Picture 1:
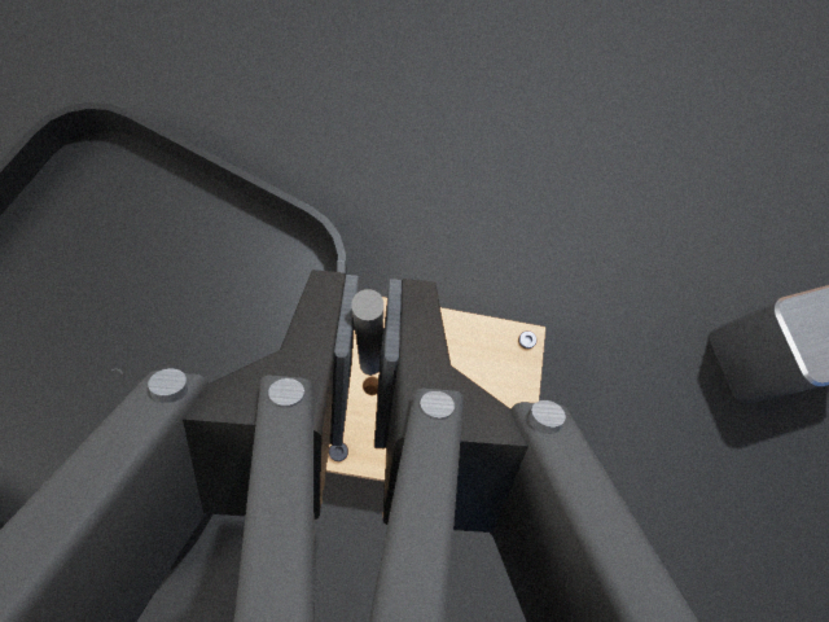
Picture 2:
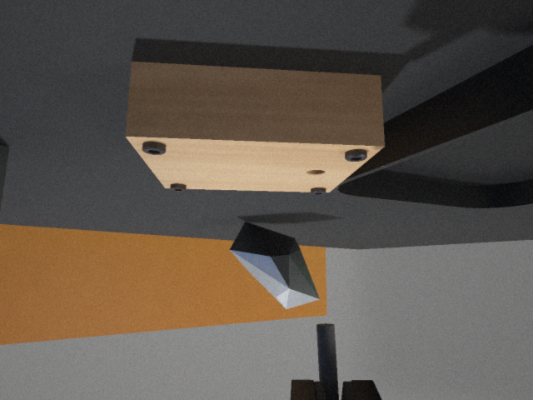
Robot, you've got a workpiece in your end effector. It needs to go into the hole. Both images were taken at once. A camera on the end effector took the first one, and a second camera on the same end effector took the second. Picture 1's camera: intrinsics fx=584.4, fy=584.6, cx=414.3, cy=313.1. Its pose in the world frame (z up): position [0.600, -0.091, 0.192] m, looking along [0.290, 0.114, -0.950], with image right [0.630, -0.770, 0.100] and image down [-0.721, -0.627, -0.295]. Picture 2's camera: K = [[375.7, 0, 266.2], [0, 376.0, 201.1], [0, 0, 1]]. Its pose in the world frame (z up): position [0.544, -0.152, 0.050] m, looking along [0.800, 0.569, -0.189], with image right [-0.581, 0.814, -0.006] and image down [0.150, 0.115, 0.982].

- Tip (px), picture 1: (370, 364)
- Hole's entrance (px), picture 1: (372, 385)
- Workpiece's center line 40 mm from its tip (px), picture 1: (368, 309)
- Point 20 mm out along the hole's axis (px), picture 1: (374, 372)
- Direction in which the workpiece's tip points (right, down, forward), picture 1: [-0.06, 0.30, 0.95]
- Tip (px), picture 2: (325, 324)
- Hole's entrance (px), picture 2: (315, 172)
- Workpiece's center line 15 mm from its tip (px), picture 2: (328, 382)
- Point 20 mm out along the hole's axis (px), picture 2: (316, 236)
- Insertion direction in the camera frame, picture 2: [0.01, -0.98, 0.19]
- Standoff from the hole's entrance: 44.9 mm
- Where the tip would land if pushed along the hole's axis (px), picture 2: (321, 169)
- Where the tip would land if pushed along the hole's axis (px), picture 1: (366, 396)
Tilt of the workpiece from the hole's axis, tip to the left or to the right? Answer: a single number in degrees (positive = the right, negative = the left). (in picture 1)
2
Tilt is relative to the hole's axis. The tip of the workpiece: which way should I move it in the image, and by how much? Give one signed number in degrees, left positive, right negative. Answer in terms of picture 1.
2°
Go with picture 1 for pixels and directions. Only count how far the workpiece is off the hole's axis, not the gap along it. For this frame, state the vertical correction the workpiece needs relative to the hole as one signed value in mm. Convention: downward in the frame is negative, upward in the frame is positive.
+3.3 mm
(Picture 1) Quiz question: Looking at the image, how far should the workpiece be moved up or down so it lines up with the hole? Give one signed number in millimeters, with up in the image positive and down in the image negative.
+3.3 mm
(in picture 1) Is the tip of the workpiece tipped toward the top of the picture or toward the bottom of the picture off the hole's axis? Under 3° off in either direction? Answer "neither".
neither
